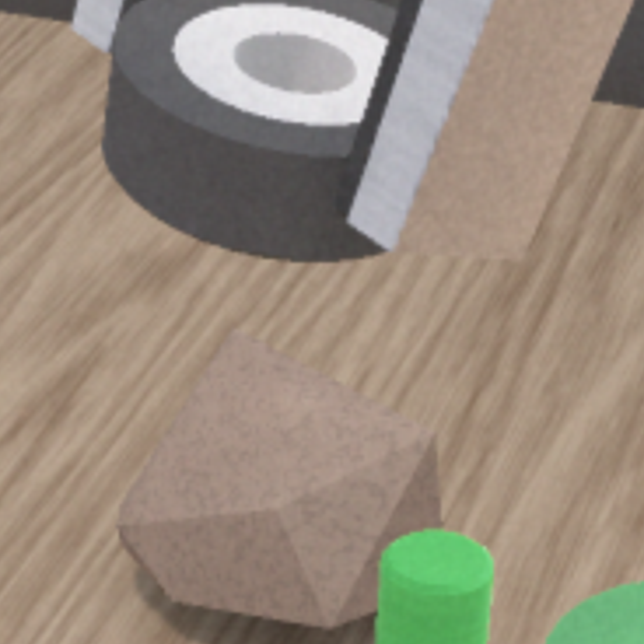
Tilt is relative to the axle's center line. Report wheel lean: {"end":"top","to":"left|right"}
{"end":"top","to":"right"}
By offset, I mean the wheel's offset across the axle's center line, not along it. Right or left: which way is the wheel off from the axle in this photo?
It's off to the left.
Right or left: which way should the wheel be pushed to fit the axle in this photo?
It should be pushed to the right.
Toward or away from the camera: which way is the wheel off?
Away from the camera
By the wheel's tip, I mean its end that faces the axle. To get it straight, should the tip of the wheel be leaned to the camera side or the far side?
Lean it 4° to the camera side.
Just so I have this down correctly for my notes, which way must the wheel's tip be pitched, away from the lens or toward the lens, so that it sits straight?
Toward
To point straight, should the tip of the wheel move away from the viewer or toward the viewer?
toward
